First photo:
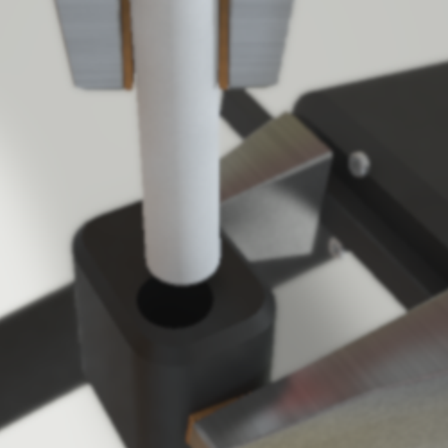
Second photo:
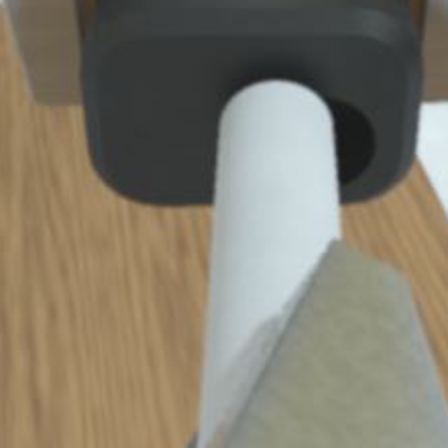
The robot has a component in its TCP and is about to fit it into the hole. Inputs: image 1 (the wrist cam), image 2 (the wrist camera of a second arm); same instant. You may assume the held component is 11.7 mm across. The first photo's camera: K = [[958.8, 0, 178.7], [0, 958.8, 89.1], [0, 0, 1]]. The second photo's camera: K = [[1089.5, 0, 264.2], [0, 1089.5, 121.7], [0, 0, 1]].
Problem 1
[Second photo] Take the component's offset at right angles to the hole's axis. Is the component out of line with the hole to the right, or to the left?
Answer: left
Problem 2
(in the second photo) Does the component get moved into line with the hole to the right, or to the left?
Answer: right
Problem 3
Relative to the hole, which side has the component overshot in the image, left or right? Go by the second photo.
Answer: Left
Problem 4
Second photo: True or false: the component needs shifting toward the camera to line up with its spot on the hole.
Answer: False
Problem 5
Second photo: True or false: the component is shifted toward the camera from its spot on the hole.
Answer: True
